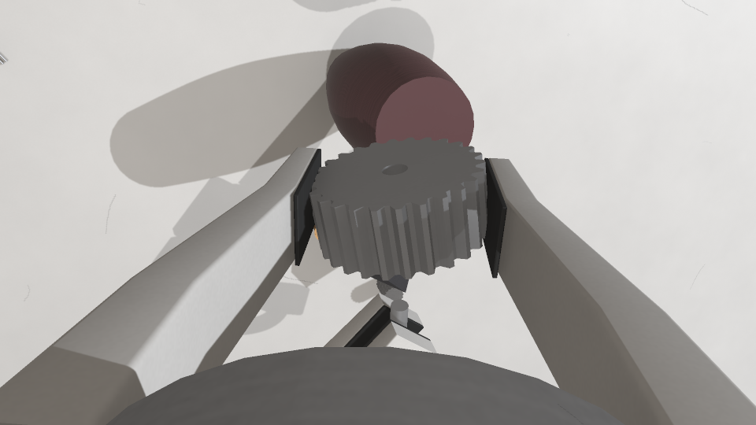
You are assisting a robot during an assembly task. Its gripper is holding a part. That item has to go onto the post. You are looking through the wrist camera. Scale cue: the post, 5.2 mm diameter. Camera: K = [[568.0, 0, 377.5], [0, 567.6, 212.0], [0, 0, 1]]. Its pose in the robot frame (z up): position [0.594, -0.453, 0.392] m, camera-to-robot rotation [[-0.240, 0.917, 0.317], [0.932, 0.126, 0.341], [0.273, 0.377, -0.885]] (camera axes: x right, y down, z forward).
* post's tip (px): (399, 305)
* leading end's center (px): (403, 232)
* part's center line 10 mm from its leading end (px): (398, 198)
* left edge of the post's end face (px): (390, 304)
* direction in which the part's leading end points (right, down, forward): [0.15, 0.88, 0.45]
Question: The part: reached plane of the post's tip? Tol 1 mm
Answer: no
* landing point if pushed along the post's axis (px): (398, 306)
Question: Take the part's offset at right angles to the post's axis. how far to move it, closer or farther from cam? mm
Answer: farther, 1 mm
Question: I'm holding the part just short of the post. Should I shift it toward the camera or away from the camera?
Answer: I should shift it away from the camera.
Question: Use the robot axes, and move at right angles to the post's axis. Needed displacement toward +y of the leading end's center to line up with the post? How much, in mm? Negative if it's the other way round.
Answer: 0
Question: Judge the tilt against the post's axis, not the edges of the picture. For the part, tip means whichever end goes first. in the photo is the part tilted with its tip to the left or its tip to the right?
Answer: right
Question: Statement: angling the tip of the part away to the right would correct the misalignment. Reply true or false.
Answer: false
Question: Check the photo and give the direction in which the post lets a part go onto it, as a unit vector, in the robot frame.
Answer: [0.95, 0.26, -0.16]
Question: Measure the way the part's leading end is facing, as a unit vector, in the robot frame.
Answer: [0.92, 0.40, -0.02]
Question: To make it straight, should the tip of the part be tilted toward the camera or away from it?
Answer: The tip should be tilted 4° away from the camera.
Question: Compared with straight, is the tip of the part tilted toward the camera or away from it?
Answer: The tip is tilted 4° toward the camera.
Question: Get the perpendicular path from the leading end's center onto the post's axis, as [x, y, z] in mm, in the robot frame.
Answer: [-0.2, 0.4, -0.6]
